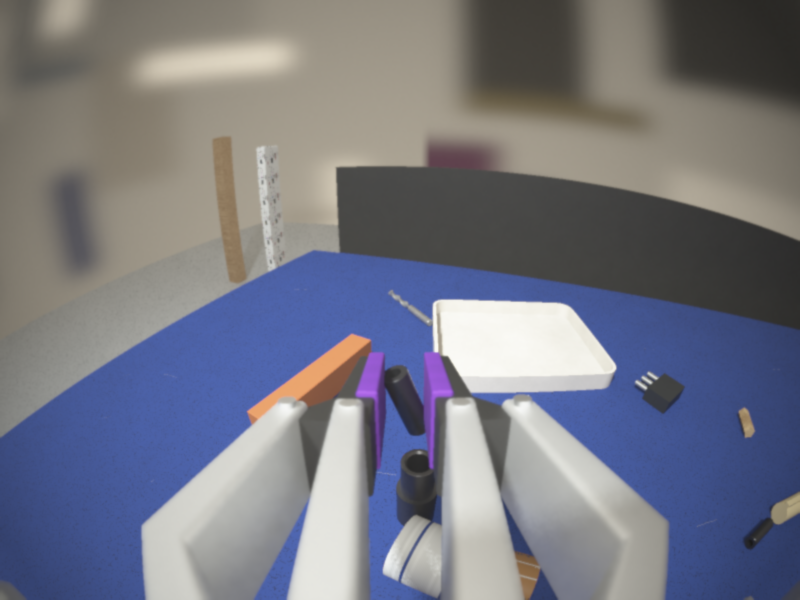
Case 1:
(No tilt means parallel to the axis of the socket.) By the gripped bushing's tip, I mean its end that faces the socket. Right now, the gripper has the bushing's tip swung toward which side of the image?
Right

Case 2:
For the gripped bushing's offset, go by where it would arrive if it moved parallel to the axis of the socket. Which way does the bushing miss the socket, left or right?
left
